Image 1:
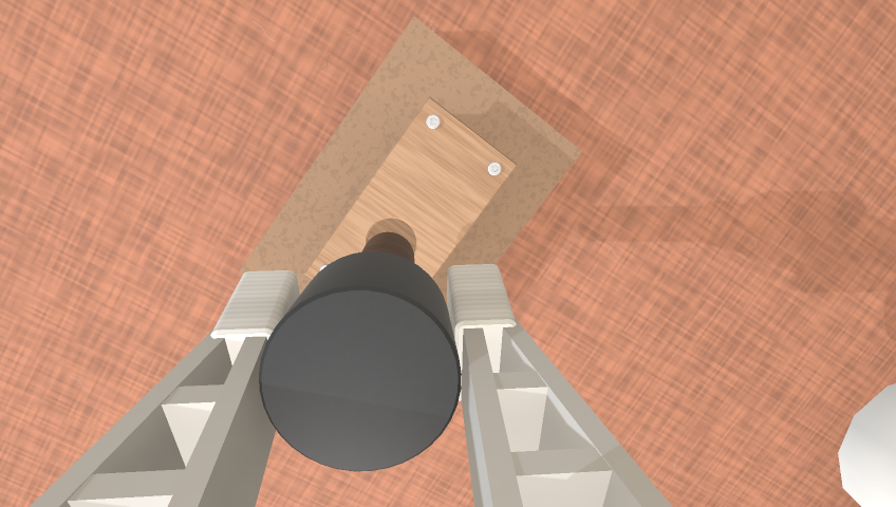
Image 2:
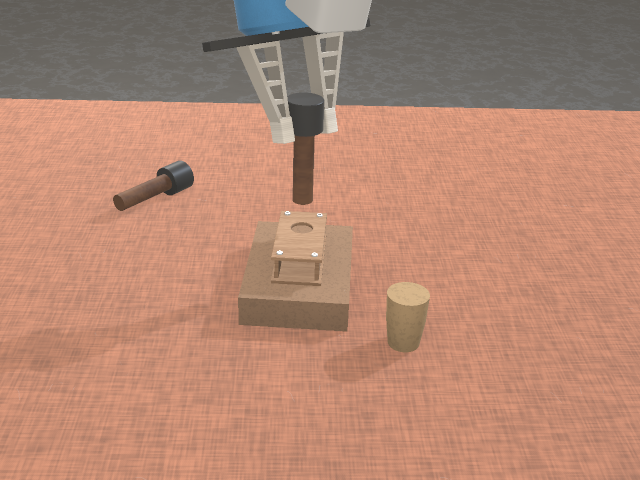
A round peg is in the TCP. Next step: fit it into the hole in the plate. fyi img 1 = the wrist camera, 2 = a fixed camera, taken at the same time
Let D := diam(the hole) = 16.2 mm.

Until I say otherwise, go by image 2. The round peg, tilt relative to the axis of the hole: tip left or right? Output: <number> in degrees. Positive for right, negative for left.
0
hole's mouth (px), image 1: [391, 242]
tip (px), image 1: [388, 257]
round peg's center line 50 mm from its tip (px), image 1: [375, 316]
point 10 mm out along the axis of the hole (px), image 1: [390, 248]
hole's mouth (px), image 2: [301, 227]
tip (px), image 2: [302, 200]
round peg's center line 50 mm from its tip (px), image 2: [304, 135]
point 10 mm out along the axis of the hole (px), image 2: [302, 215]
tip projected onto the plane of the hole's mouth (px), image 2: [302, 227]
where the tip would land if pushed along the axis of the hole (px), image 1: [391, 242]
